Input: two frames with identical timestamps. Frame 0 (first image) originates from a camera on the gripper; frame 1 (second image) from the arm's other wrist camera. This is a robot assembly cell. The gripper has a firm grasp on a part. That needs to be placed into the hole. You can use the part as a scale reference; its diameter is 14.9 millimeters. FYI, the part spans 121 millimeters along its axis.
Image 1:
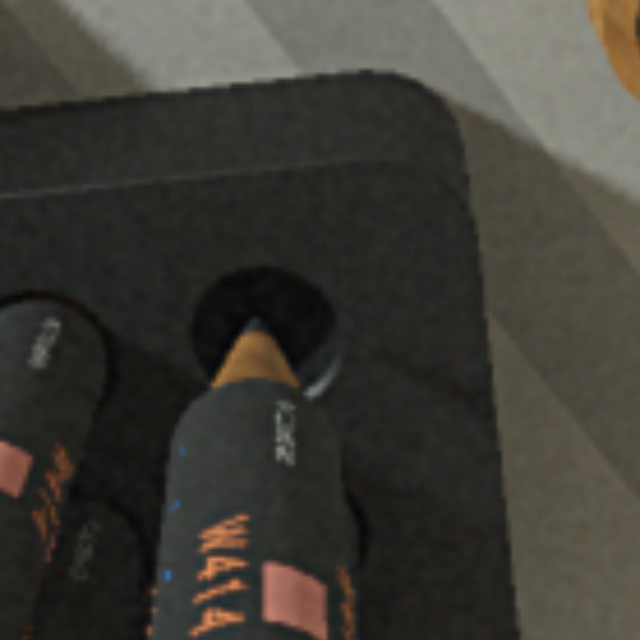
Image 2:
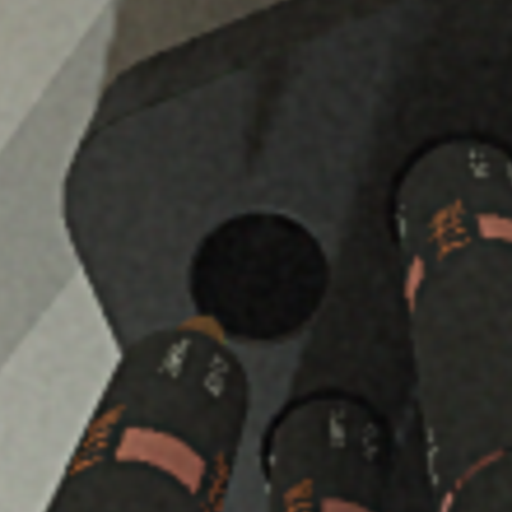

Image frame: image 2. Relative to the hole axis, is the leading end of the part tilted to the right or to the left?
Right
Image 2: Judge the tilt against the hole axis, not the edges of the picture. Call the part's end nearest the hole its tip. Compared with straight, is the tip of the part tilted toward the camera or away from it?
The tip is tilted 2° away from the camera.
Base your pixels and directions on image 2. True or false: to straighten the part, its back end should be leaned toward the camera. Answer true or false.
false
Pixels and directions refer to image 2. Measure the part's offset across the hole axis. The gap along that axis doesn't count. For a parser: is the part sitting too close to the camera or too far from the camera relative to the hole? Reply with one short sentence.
It is too far from the camera.
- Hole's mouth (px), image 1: [264, 339]
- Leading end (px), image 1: [256, 324]
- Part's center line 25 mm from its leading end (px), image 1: [255, 443]
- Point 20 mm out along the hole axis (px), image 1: [251, 435]
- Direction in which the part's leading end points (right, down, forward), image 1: [-0.05, -0.24, 0.97]
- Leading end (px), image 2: [209, 316]
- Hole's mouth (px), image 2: [260, 278]
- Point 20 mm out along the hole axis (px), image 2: [254, 339]
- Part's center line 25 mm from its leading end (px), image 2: [182, 388]
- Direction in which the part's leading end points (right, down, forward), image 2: [0.19, -0.47, 0.86]
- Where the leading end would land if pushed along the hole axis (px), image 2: [213, 292]
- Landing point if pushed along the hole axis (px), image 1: [261, 289]
